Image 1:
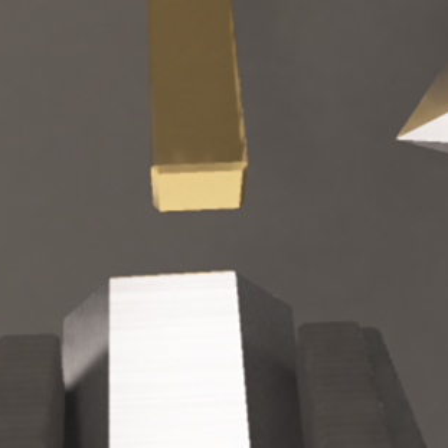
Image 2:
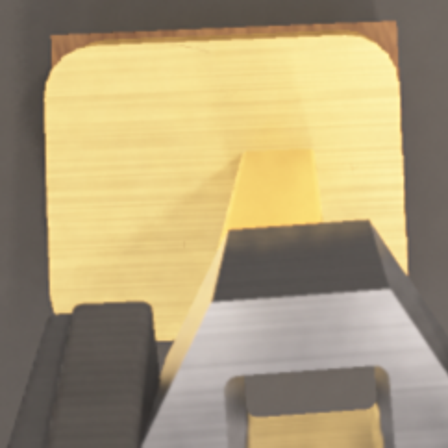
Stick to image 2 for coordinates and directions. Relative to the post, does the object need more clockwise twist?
Yes.
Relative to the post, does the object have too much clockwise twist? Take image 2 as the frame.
No.
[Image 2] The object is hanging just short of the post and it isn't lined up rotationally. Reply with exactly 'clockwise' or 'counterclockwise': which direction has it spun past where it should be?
counterclockwise
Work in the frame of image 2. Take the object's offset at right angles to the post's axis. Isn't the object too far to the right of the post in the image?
Yes
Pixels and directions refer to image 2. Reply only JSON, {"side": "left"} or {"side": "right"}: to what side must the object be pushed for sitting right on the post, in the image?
{"side": "left"}
